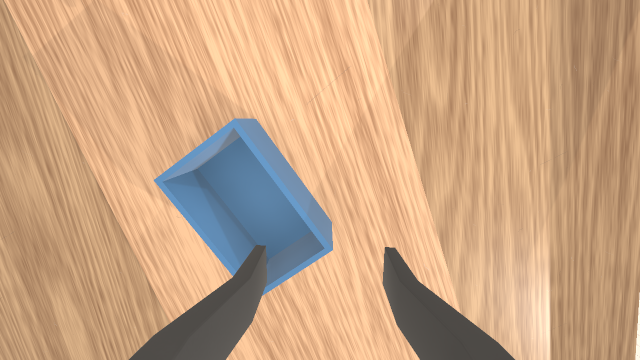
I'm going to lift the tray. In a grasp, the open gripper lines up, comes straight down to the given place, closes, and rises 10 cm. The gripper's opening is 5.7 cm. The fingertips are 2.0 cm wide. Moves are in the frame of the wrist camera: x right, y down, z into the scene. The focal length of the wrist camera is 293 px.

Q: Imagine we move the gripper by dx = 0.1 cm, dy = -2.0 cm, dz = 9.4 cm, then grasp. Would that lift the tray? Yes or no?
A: Yes

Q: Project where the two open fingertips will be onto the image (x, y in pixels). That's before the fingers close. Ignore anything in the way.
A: (289, 205) and (359, 206)

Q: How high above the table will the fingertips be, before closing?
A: 0.7 cm
